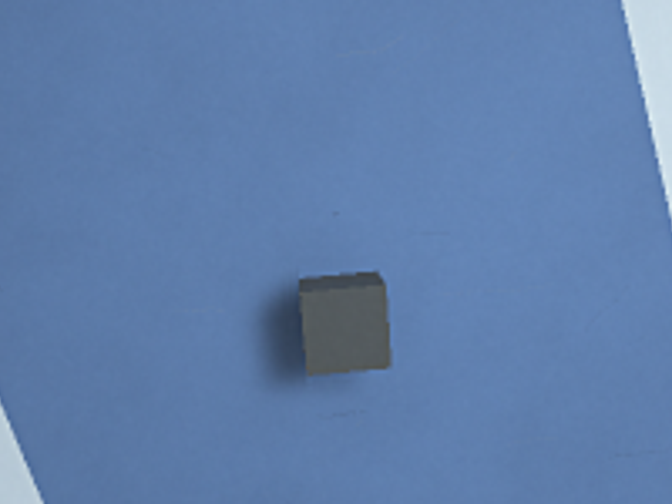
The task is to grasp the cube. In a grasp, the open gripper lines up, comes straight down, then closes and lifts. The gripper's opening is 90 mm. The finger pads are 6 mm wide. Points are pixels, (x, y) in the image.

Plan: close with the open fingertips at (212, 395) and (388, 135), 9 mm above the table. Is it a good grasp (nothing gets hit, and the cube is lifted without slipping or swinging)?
No.
